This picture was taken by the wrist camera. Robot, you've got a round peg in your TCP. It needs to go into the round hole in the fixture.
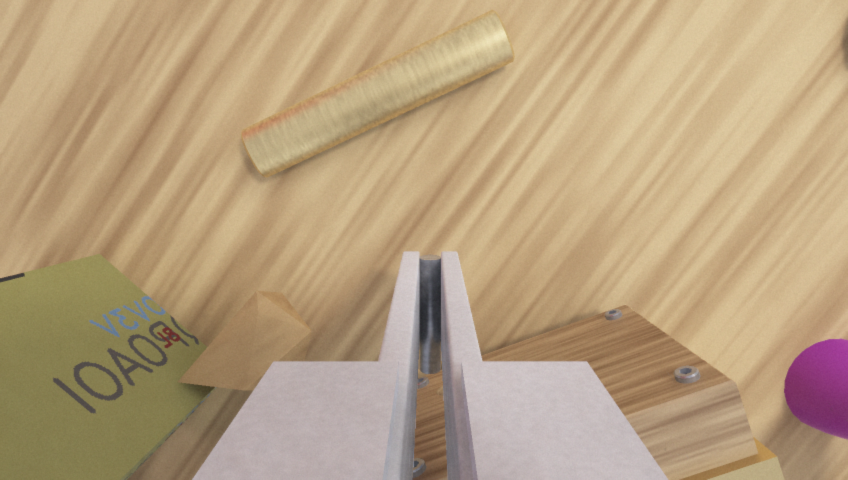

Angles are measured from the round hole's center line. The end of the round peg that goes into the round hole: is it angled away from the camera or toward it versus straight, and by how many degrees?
Away from the camera, 8°
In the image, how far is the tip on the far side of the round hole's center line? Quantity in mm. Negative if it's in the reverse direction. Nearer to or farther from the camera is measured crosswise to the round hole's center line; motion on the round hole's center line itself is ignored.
-0.8
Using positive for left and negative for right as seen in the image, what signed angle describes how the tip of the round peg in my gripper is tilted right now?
20°
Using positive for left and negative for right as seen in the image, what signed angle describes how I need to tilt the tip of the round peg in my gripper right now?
-20°
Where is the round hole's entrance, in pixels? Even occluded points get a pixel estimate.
(447, 388)
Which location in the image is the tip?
(430, 369)
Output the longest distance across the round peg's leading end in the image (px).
21
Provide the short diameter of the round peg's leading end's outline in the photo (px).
10
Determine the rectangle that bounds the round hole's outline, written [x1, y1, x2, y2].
[436, 382, 458, 395]
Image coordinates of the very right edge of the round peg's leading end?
(440, 368)
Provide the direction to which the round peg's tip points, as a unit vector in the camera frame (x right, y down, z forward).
[0.00, 0.98, 0.20]
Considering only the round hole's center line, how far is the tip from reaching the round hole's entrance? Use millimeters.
6.7 mm
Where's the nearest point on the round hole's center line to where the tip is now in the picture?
(438, 364)
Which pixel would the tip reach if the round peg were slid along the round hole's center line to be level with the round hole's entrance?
(439, 393)
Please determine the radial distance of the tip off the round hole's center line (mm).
2.4
